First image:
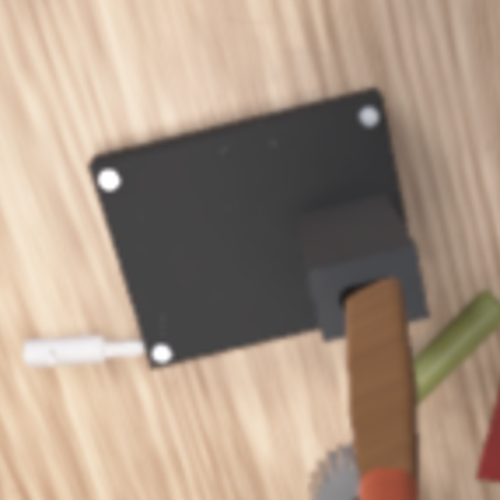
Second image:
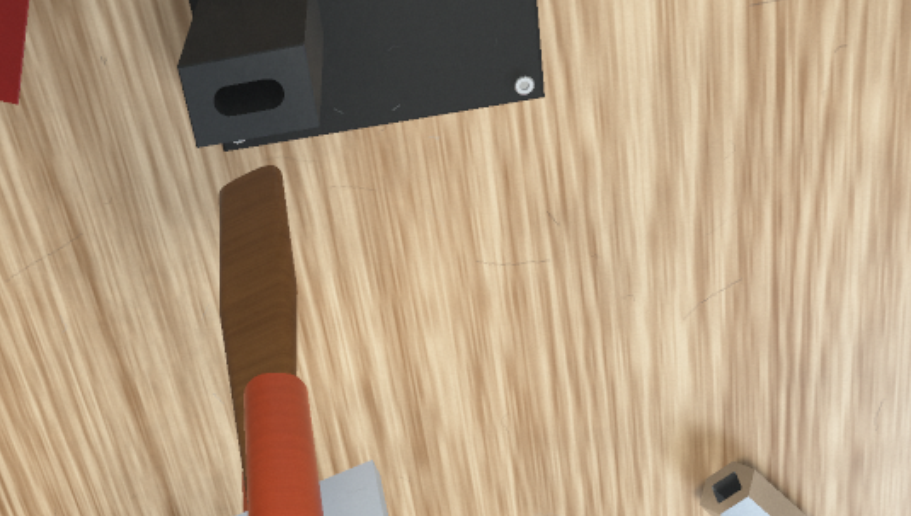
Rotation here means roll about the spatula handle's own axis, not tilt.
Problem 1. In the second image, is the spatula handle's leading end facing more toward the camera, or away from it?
Away
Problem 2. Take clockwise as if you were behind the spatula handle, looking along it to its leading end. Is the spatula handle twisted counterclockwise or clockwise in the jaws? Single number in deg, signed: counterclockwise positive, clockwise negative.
27
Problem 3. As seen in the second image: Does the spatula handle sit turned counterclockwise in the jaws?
Yes
